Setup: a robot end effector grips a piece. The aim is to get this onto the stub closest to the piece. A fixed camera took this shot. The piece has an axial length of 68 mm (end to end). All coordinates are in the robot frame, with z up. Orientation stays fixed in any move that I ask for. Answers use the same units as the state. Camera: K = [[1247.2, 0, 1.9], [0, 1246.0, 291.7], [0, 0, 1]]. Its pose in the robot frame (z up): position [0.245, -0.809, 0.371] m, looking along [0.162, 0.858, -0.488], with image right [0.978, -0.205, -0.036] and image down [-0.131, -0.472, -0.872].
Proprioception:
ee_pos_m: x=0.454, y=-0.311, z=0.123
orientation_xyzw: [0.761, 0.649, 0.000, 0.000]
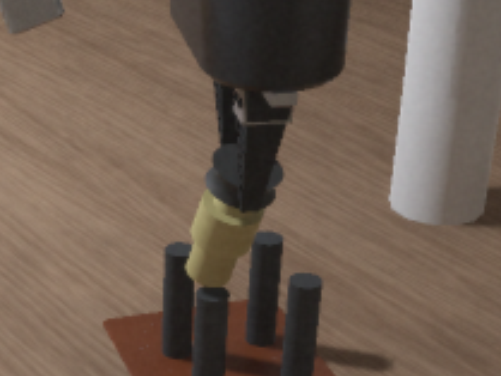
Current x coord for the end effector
0.454 m

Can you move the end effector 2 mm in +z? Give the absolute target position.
x=0.454, y=-0.311, z=0.125
